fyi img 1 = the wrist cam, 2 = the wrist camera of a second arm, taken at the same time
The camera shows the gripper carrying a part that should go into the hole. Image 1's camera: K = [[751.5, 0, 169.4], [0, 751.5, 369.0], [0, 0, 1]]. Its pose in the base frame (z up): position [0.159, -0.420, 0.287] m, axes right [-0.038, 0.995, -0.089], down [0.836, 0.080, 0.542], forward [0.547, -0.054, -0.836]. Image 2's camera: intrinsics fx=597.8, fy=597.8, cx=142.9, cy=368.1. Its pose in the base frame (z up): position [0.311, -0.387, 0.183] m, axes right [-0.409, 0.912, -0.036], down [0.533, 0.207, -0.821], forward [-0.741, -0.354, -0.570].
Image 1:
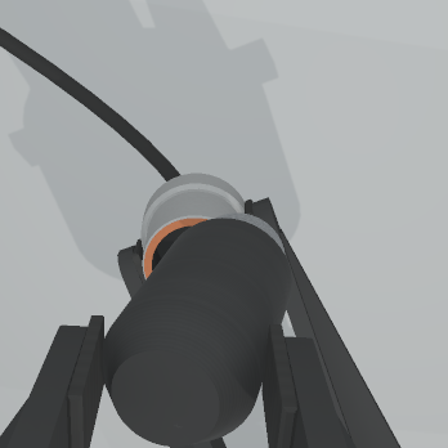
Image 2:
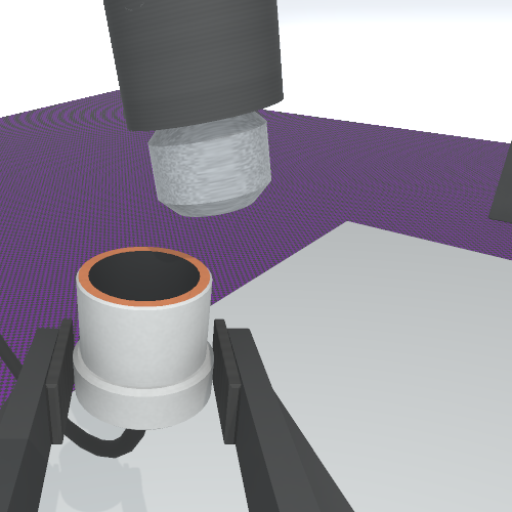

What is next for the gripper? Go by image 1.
Swing the part's rear end 13 deg to the right and 3 deg further from the camera, pivoting on its tip. Move the part 9.6 mm to the left and 7.4 mm further from the camera. Then guide it straight in.
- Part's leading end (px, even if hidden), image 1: (241, 253)
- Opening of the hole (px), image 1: (194, 266)
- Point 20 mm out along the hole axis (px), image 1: (193, 310)
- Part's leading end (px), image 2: (215, 204)
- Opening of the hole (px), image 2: (144, 274)
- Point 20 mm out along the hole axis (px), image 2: (145, 151)
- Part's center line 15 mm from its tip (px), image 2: (202, 105)
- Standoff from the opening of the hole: 10.6 mm
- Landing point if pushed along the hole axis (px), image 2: (210, 264)
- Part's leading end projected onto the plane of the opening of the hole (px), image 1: (239, 232)
